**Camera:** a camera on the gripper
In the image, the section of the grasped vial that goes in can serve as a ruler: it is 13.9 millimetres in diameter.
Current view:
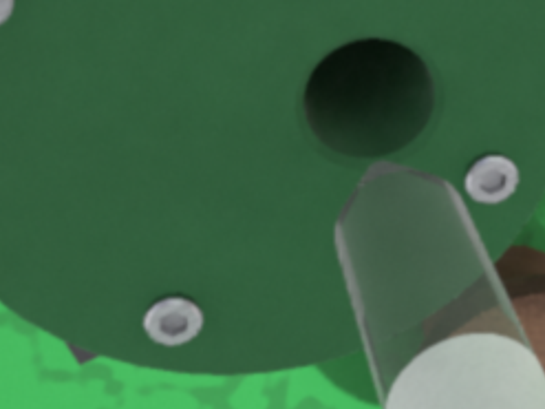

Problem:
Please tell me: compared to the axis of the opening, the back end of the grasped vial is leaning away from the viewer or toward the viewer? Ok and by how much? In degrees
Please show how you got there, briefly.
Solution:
If it were straight, the grasped vial would be seen about 28° from end-on
It's seen about 29° from end-on
Its back end leans 29 - 28 = 1° away from the viewer, so its tip points toward the viewer
Answer: Away, 1°
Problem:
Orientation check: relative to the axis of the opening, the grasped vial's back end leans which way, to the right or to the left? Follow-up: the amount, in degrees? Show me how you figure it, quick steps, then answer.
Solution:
Tip at (381, 174)
30 mm back along its center line: (437, 323)
If it were straight, that would be at (428, 320)
The difference has a component of 7.1 px to the right
At about 10.94 px/mm, that's 7.1 / 10.94 = 0.6 mm
Its back end leans asin(0.6 / 30) = 1° that way, so its tip points to the left
Answer: Right, 1°
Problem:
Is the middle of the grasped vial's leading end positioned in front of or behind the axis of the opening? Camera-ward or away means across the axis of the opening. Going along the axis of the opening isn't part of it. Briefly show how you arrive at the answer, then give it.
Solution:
Tip at (381, 174), opening at (371, 102)
Gap along the axis ≈ 3.5 mm
Pushed straight in, it lands at (376, 160)
Its miss has a component of 56.7 px away from the viewer
Scale that way ≈ 7.93 px/mm
Offset = 56.7 / 7.93 = 7.2 mm
Answer: Behind
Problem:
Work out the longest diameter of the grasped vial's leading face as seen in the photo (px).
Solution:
31 px
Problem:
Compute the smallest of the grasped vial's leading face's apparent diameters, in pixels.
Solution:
27 px
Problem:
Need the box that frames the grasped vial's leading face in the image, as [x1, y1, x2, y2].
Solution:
[365, 160, 396, 188]
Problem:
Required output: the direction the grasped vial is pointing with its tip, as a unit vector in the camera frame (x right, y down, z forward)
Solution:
[-0.31, -0.40, 0.86]
